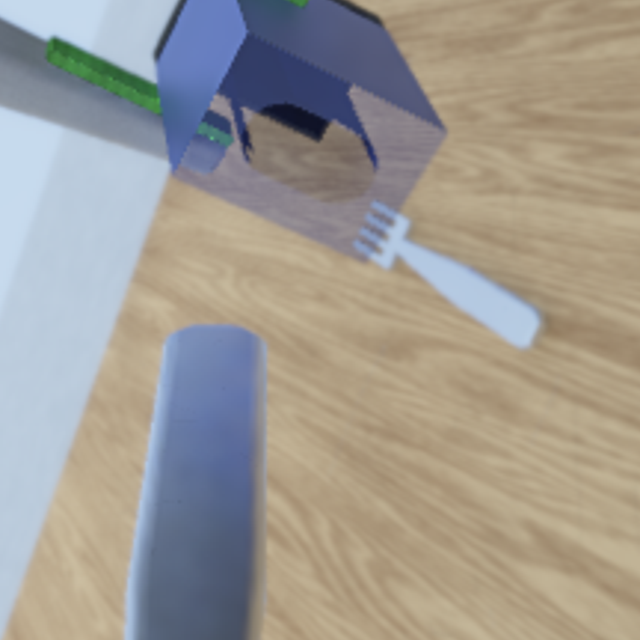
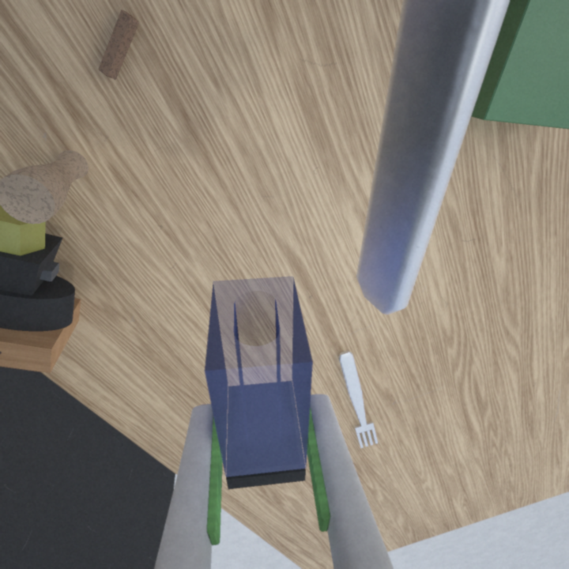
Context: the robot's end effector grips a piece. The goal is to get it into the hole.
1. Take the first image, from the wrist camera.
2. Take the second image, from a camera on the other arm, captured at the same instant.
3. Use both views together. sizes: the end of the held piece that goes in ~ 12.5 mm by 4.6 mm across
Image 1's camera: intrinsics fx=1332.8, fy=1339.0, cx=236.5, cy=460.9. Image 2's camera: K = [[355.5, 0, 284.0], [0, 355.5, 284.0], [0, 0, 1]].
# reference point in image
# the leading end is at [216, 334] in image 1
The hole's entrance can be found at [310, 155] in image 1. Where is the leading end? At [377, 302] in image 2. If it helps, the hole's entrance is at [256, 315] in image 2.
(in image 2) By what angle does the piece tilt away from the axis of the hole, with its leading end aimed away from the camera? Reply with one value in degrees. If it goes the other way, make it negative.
9

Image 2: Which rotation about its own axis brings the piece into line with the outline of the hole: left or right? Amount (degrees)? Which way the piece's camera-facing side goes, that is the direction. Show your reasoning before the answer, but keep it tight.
Across its leading end, its midline runs from [365, 291] to [390, 313]
Matched to the hole, that would run from [372, 289] to [383, 315]
So it's rolled about 26° right
Answer: left, 26°

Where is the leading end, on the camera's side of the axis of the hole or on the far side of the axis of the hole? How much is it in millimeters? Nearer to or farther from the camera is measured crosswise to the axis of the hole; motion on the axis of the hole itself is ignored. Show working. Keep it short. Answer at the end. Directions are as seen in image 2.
Image 2: leading end at [377, 302], hole at [256, 315]
Image 1: leading end at [216, 334], hole at [310, 155]
Let g be the gap along the axis, d the offset away from image 2's camera, and s the offset to the right in image 2
s ≈ 24.5 mm
In image 2 it looks 1.0 mm out along the axis: 0.76 g + 0.63 d - 0.15 s = 1.0
In image 1 it looks -18.4 mm across the axis (right is positive): 0.48 d - 0.88 s = -18.4
Solving: g = 0.7 mm, d = 6.6 mm
Answer: far side, 6.6 mm

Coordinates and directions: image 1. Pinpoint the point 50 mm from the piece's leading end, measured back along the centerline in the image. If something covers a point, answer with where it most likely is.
[198, 566]

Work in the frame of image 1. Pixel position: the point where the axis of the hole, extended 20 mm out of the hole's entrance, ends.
[339, 234]

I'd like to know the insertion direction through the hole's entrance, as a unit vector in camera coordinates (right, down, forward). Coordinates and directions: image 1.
[-0.10, -0.59, 0.80]

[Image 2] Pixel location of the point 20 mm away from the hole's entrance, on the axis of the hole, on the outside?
[250, 225]

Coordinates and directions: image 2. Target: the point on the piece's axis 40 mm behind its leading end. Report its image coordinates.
[429, 91]

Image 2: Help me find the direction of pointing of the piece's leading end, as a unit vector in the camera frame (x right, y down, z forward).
[0.02, 0.71, 0.71]

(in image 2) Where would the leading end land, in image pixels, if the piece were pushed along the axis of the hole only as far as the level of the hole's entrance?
[377, 304]

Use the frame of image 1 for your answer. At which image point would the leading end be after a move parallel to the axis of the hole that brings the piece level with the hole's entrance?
[215, 332]
